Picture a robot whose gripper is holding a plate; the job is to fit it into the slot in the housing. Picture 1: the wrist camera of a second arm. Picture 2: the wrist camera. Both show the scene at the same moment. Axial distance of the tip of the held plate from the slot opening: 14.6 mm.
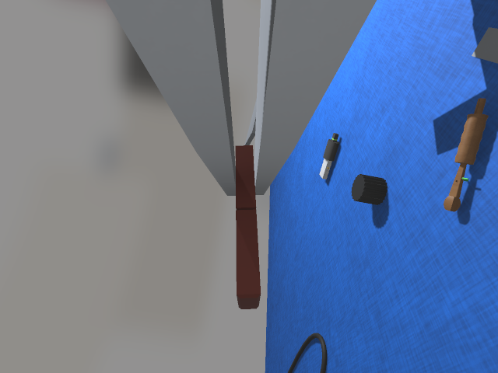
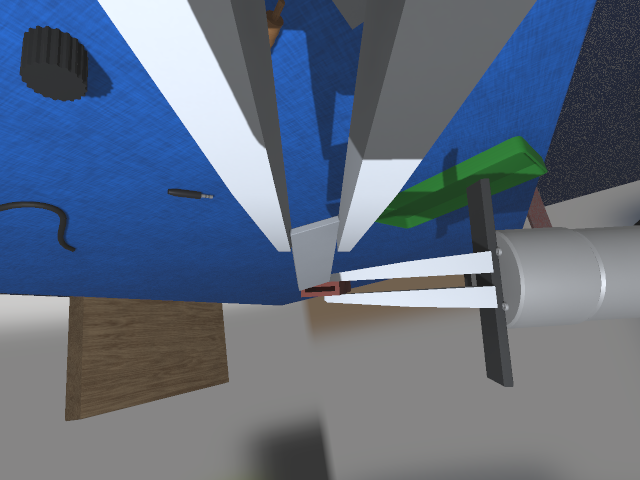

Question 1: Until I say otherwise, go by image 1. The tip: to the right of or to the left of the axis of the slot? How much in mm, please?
right, 3.2 mm

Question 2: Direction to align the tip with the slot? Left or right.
left

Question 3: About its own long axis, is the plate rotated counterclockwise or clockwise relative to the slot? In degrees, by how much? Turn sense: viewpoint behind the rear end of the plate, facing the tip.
counterclockwise, 16 deg

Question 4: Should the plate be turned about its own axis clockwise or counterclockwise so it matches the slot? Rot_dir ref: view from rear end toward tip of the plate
clockwise

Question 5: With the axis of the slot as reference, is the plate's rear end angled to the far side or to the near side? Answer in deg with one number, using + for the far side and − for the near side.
-12

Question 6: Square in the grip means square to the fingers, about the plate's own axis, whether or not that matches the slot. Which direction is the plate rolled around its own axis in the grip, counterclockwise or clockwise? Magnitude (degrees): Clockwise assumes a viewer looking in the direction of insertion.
counterclockwise, 18 deg

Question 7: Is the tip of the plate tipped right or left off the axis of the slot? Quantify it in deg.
left, 15 deg

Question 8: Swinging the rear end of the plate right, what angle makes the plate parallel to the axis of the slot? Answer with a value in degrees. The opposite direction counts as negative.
-15

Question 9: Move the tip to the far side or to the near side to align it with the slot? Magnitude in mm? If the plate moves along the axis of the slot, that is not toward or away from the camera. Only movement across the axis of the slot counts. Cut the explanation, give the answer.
near side, 0.5 mm
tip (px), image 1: (249, 140)
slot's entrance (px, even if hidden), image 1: (244, 161)
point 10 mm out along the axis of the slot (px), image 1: (244, 146)
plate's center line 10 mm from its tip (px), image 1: (253, 125)
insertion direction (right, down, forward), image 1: [0.03, 0.83, -0.55]
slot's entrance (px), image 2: (319, 289)
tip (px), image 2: (313, 284)
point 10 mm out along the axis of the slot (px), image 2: (316, 289)
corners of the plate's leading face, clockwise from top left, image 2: (298, 287), (328, 277), (329, 281), (299, 291)
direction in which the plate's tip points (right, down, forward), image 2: [-0.02, 0.36, 0.93]
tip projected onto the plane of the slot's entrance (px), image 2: (318, 284)
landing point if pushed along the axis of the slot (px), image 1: (250, 161)

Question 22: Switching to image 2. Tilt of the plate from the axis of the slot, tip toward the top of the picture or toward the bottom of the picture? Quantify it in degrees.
down, 15 deg

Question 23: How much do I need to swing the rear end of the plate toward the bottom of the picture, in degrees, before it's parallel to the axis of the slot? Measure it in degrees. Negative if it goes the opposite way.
15
